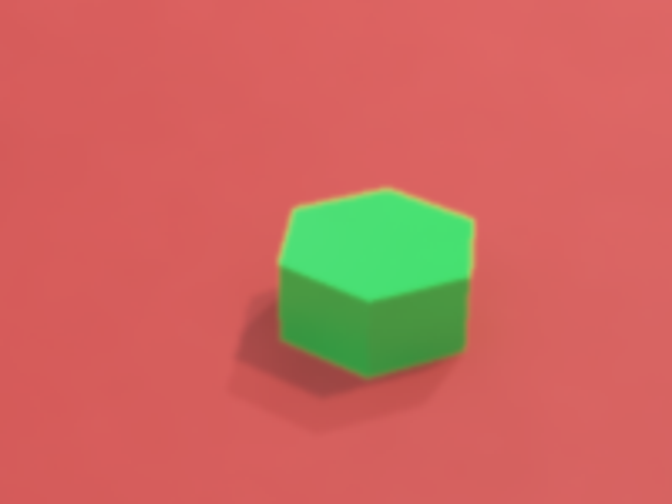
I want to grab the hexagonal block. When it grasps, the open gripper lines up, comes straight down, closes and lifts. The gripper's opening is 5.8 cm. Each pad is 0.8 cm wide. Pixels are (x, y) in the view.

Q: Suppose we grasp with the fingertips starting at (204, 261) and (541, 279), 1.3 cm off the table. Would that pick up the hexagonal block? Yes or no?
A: Yes
